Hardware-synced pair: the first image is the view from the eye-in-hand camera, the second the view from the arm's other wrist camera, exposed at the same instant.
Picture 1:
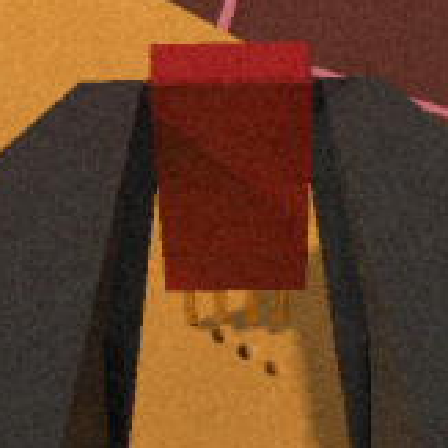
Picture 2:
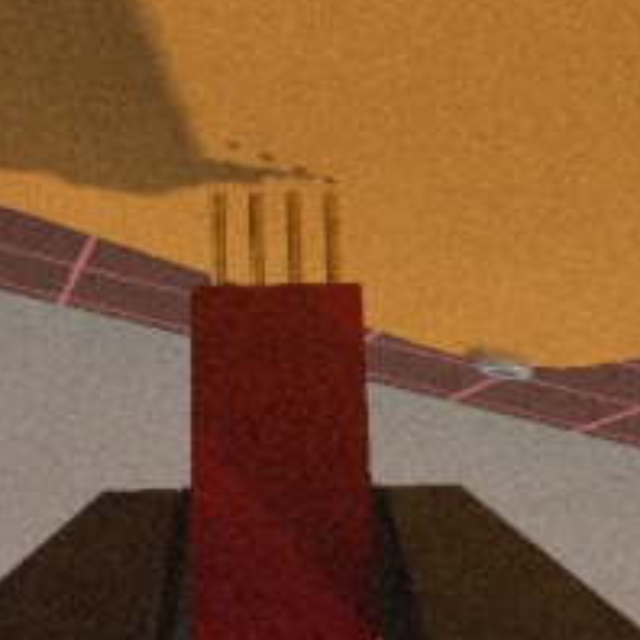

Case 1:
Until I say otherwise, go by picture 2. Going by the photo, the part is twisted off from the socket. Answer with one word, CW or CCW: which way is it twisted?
CCW
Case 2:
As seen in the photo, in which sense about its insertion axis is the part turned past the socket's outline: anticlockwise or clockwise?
anticlockwise
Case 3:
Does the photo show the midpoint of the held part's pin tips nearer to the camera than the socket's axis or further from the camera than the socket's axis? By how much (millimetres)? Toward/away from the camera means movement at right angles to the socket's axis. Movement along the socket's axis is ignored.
Further, 0.8 mm
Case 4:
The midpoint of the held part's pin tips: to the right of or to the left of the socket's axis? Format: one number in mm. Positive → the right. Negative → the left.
0.2
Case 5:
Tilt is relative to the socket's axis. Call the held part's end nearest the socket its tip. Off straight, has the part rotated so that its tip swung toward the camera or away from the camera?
Away from the camera
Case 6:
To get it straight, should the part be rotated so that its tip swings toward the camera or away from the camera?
Toward the camera
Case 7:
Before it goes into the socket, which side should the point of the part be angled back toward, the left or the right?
It should be angled back toward the right.
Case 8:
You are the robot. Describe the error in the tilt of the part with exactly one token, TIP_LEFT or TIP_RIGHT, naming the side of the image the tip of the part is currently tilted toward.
TIP_LEFT
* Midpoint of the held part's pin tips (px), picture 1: [236, 319]
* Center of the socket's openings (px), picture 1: [233, 342]
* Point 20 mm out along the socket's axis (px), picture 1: [285, 188]
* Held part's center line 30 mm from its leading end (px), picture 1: [231, 89]
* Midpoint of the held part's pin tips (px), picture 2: [274, 195]
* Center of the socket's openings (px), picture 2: [278, 163]
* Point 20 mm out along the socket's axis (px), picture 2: [218, 452]
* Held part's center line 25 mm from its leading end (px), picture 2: [283, 567]
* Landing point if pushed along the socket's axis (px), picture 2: [280, 168]
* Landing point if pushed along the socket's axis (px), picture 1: [231, 333]
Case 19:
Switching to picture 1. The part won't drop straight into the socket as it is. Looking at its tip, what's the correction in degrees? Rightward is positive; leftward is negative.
-10.4°
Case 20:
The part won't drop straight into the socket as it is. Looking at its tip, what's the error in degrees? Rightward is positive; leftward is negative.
+10.4°
